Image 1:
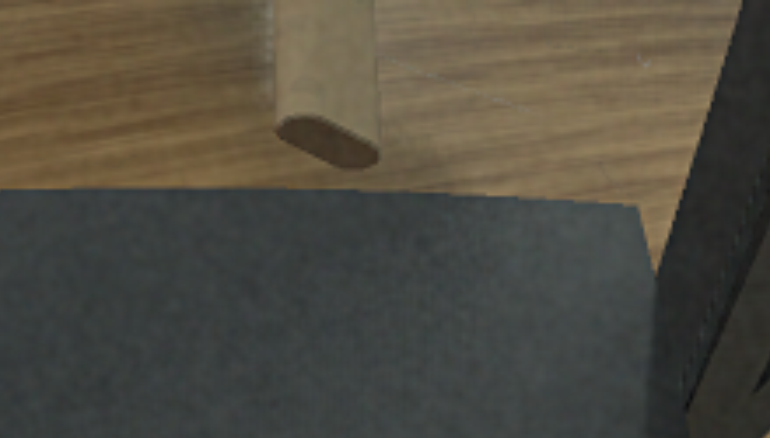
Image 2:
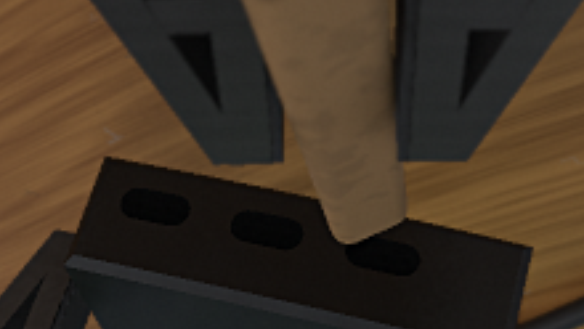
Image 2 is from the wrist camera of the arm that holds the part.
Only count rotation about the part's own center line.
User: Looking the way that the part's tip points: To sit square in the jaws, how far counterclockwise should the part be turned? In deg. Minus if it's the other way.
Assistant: -22.8

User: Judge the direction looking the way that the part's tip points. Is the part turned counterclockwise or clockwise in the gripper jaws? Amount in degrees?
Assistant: Counterclockwise, 22.8°
